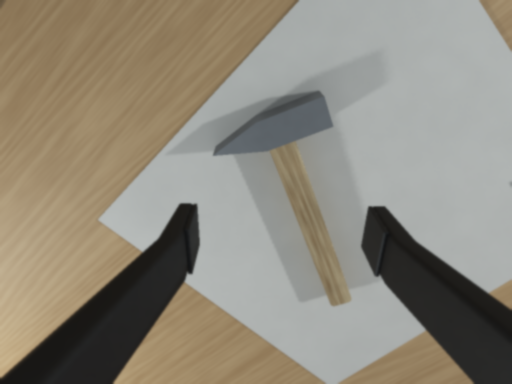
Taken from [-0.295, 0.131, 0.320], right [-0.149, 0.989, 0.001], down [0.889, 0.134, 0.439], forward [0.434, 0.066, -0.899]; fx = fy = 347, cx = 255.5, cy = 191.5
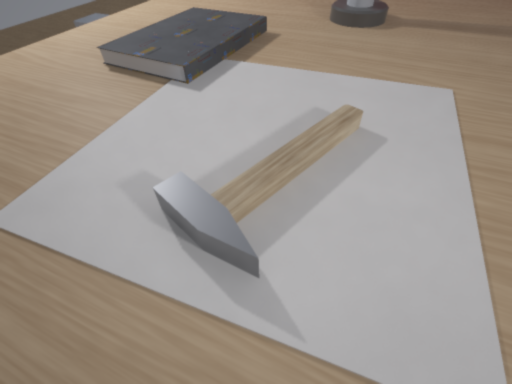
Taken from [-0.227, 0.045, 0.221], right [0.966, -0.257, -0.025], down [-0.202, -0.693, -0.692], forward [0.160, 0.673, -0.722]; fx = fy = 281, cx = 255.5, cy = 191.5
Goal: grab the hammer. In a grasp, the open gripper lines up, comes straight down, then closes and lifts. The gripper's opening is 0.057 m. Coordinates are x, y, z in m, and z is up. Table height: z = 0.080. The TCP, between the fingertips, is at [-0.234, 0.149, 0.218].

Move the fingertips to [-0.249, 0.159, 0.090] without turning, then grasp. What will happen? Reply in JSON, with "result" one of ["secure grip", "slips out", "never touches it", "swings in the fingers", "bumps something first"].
{"result": "slips out"}
